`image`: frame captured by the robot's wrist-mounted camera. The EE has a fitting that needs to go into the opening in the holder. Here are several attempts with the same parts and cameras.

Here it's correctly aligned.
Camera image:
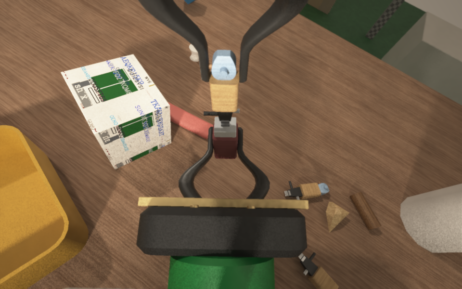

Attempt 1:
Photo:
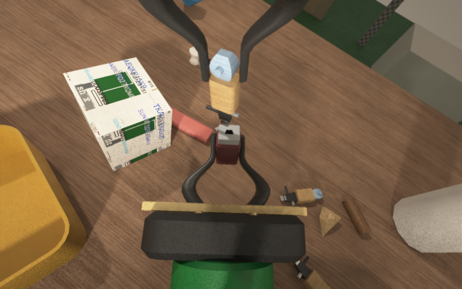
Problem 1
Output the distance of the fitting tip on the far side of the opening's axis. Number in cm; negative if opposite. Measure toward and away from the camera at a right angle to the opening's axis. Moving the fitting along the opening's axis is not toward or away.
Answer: 0.2
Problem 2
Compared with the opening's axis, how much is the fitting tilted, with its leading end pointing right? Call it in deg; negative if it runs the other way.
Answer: 3
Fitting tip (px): [225, 124]
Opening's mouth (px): [229, 132]

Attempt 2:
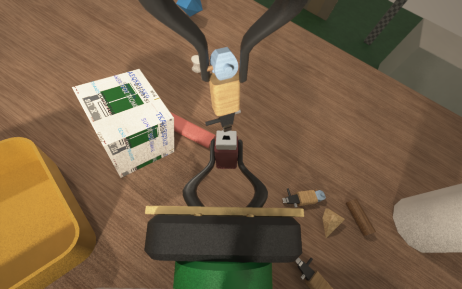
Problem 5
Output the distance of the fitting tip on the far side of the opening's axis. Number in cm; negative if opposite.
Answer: -0.3
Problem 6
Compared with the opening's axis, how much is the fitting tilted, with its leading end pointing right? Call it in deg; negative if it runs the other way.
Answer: 2
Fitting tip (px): [227, 129]
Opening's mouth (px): [226, 137]

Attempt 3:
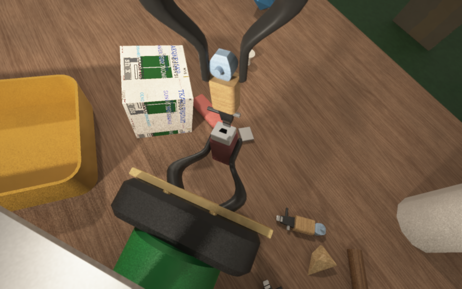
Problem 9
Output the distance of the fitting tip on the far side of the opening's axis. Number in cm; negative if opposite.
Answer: -0.1
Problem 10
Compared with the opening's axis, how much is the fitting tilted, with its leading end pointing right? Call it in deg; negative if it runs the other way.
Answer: 2
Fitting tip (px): [227, 124]
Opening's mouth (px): [223, 130]

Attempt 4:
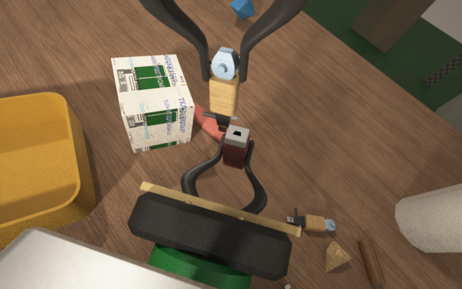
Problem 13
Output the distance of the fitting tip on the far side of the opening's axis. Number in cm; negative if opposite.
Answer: -0.4
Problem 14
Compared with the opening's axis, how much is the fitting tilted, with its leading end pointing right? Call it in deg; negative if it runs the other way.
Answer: -1
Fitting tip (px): [223, 130]
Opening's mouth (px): [237, 133]

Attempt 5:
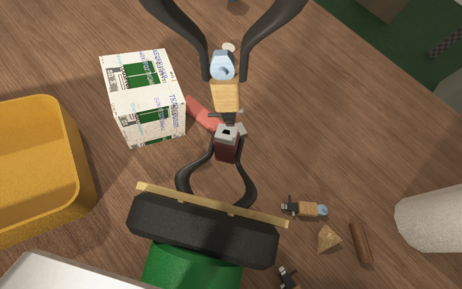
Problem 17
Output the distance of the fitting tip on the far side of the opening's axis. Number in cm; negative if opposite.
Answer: -0.1
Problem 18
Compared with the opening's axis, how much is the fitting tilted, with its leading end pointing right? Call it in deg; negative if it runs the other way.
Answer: 4
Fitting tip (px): [230, 124]
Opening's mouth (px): [226, 131]

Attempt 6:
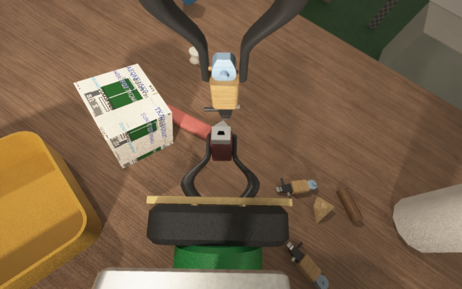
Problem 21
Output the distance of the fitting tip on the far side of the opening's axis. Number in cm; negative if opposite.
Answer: -0.1
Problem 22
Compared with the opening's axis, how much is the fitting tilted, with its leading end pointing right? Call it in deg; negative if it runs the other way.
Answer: 1
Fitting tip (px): [225, 118]
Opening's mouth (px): [221, 132]

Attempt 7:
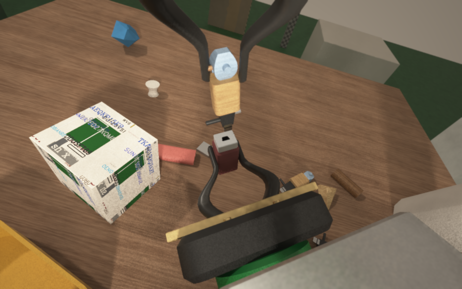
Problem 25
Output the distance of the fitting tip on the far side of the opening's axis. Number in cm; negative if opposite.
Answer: -0.4
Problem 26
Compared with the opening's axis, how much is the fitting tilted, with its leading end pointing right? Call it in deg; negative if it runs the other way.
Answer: 3
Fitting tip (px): [227, 129]
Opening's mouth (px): [225, 138]
